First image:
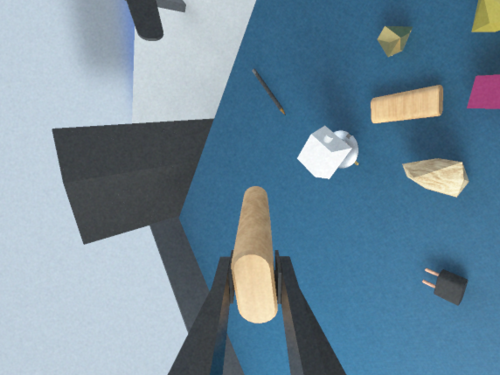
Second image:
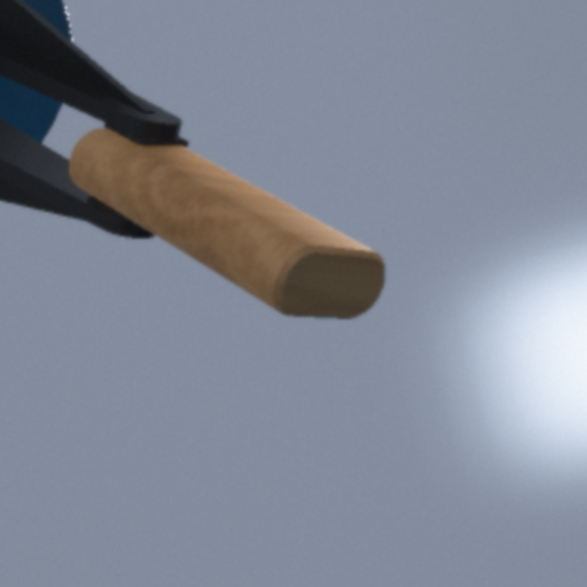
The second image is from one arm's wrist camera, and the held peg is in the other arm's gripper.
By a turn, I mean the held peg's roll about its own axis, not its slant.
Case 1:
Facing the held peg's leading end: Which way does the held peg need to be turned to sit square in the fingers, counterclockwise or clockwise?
Counterclockwise
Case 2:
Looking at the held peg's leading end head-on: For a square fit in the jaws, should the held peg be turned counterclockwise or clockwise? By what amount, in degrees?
6° counterclockwise
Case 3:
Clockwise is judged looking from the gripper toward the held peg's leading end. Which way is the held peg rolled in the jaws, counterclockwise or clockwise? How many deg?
6° counterclockwise
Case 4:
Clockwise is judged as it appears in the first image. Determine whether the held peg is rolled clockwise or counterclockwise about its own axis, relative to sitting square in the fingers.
Counterclockwise
